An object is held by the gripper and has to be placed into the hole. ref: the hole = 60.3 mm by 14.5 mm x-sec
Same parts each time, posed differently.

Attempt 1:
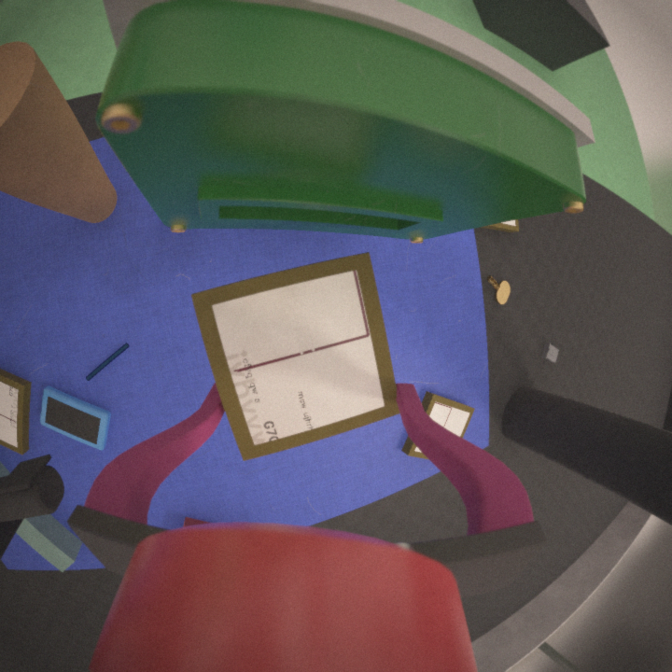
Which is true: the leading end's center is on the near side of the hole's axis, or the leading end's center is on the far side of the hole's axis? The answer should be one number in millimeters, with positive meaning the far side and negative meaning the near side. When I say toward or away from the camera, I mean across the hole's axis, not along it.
8.9
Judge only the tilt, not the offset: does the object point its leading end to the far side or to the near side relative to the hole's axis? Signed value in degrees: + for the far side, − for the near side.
-3
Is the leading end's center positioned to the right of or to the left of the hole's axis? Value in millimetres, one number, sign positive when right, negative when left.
-12.8
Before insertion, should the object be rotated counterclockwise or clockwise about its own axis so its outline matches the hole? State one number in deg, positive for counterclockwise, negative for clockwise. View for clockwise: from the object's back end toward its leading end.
-7
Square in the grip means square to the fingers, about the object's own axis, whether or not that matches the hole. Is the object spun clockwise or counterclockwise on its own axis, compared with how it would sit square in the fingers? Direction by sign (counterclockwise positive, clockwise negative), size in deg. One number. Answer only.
-14
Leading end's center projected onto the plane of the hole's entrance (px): (280, 223)

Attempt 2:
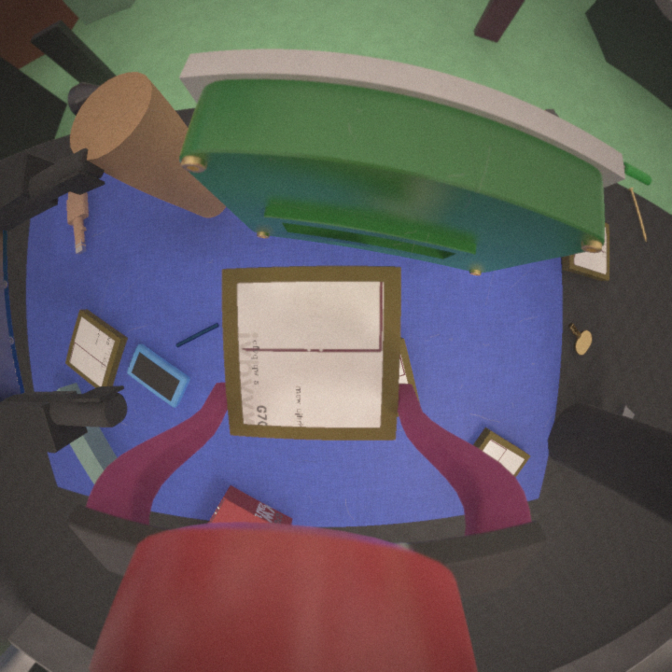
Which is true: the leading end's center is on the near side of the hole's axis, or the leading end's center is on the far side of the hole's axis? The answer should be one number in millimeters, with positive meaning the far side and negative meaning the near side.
-7.7
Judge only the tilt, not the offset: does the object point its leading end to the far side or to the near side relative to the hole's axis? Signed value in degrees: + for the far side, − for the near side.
-2
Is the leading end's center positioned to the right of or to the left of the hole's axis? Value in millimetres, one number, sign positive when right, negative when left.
-18.0
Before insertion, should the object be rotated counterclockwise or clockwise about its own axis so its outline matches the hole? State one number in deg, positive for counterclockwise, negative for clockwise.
-2
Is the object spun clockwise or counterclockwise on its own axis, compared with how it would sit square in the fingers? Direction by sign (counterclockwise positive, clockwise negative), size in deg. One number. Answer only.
2
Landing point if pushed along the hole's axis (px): (317, 226)

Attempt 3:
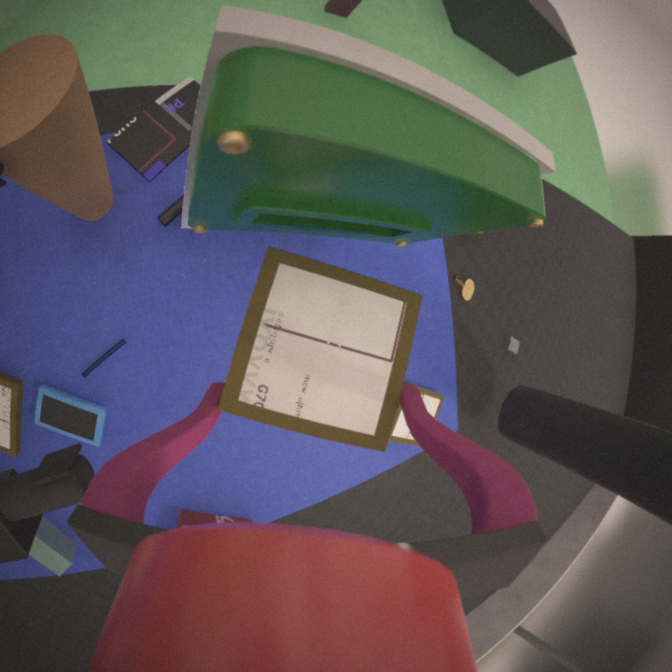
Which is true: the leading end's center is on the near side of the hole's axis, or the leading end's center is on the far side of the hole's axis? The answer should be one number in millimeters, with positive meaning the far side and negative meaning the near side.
1.0
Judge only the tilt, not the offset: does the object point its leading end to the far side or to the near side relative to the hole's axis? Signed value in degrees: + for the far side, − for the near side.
17
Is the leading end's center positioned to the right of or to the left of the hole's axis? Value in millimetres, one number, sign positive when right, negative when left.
2.8
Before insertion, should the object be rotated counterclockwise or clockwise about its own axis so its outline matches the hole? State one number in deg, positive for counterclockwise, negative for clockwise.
-20
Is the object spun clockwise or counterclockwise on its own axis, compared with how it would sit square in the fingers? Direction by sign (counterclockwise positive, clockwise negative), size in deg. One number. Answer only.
-10
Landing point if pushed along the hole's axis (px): (345, 226)

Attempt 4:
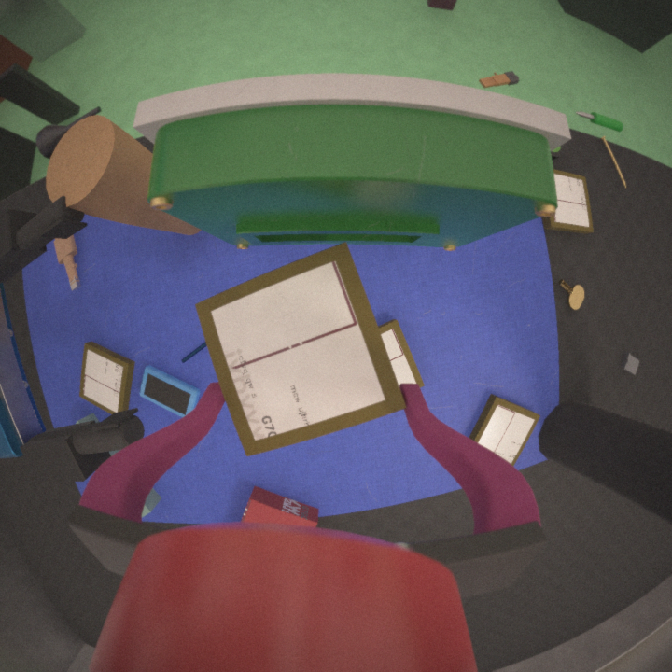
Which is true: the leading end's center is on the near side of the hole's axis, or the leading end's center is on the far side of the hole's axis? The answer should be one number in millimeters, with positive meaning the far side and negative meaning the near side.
-6.5
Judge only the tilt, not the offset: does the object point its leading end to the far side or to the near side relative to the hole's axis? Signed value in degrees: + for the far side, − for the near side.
11
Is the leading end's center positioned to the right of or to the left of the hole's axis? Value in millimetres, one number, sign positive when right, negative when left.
-24.2
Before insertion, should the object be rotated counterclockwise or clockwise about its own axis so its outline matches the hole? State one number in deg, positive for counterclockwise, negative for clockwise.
-5
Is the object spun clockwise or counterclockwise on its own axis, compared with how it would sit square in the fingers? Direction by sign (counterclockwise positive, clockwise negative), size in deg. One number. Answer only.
7
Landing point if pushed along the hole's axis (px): (270, 234)

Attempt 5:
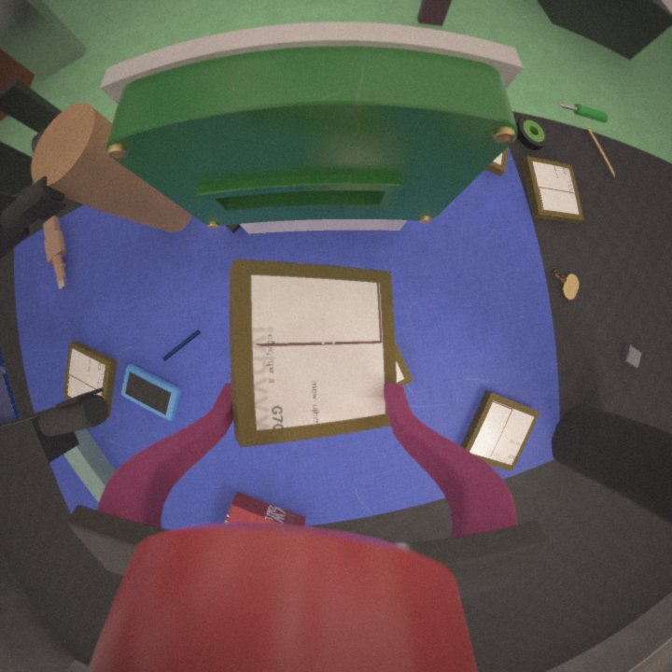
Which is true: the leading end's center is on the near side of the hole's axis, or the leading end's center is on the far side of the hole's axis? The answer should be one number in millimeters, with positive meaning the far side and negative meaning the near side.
-1.8
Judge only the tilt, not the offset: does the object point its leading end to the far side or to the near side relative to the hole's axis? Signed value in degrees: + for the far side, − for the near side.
6
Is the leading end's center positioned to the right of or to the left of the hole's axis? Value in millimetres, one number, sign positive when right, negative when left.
4.9
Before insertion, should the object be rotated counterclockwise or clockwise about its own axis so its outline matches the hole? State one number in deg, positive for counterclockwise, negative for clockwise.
26
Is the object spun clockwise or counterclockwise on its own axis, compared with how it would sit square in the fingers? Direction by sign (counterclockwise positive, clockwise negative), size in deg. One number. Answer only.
-25
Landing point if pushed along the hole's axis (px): (313, 197)

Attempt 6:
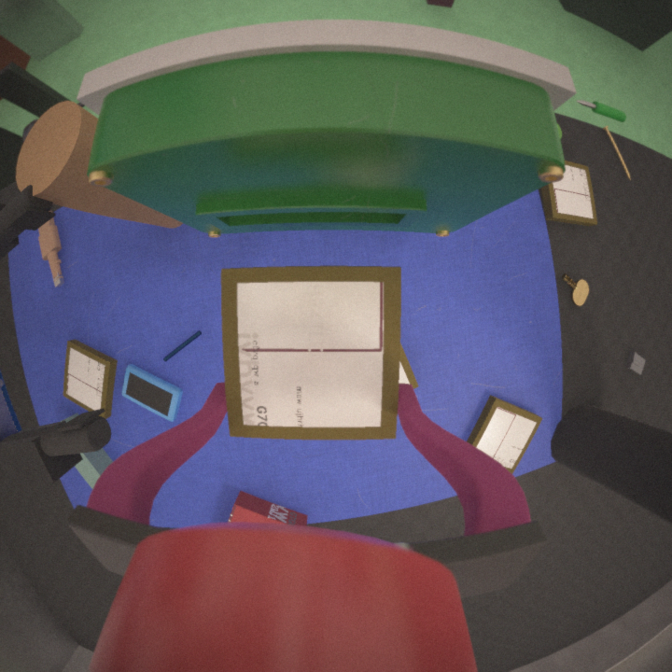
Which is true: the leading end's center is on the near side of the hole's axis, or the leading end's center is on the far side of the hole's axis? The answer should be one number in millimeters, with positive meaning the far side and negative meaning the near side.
0.0
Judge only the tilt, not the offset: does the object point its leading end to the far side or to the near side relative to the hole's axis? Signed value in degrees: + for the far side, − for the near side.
0
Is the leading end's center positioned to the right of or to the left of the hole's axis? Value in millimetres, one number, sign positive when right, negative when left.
0.0
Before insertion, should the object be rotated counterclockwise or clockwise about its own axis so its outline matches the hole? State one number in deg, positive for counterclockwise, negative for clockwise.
0
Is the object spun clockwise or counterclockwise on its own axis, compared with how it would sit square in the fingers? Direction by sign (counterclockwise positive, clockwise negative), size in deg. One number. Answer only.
0
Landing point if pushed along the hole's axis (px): (310, 217)

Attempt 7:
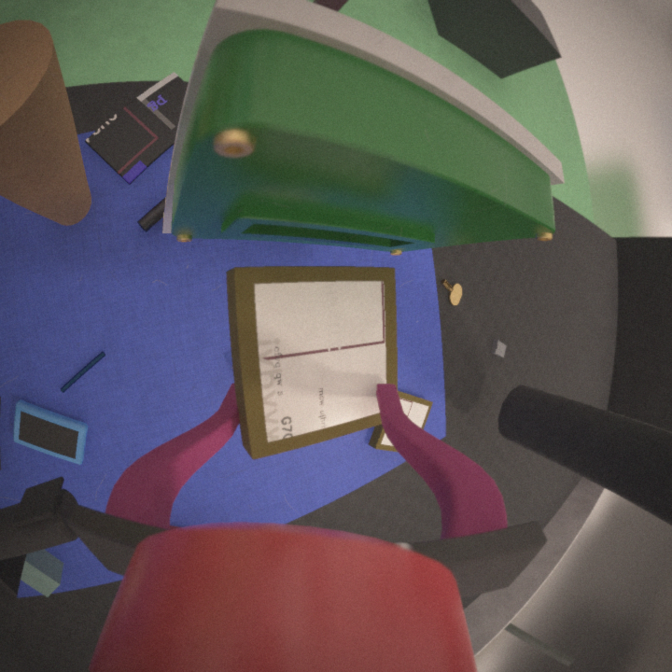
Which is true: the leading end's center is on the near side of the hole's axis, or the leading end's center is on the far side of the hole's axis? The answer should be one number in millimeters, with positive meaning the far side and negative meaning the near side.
-1.8
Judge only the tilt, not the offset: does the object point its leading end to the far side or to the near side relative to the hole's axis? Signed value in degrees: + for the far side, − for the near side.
0
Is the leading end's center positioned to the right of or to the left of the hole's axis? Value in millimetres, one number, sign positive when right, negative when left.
-6.1
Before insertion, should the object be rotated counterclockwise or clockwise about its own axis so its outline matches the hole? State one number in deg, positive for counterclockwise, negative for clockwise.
0
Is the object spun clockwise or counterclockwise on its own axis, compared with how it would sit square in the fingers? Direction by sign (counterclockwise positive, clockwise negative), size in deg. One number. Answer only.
-31
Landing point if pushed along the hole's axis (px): (317, 235)

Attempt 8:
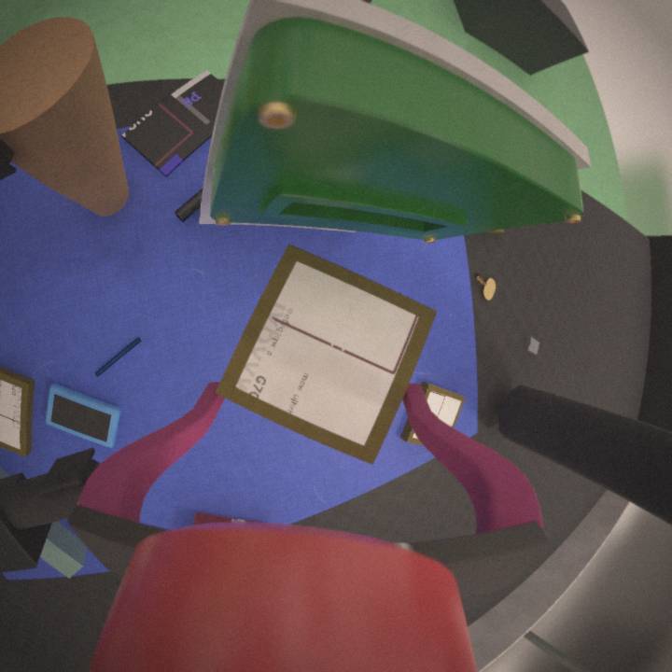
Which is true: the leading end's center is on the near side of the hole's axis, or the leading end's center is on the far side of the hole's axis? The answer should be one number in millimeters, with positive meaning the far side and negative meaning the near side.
7.0
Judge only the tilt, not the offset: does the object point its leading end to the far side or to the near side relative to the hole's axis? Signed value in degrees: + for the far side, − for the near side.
19
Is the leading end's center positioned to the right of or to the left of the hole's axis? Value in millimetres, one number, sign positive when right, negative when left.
-3.3
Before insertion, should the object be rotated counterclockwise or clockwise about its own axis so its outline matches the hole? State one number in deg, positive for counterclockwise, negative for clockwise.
-25
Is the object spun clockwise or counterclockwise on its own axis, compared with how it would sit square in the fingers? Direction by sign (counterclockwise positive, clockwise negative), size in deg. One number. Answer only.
-4
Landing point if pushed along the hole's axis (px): (361, 222)
